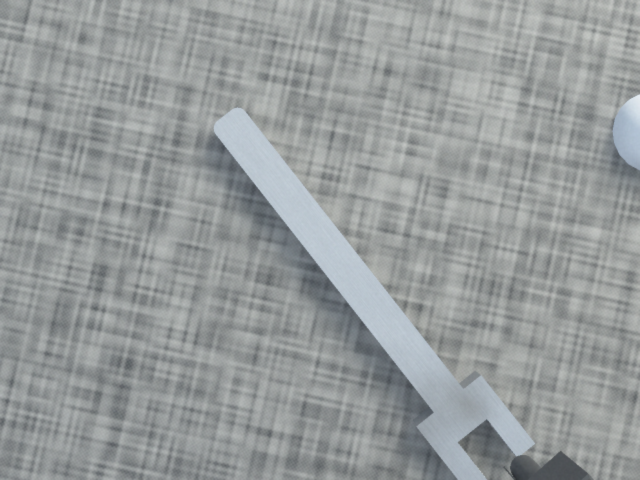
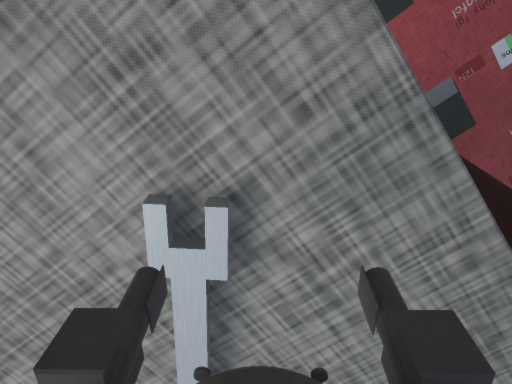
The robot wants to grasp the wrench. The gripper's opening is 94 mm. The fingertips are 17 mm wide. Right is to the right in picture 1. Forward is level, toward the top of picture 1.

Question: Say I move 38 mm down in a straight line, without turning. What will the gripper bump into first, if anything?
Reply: Nothing
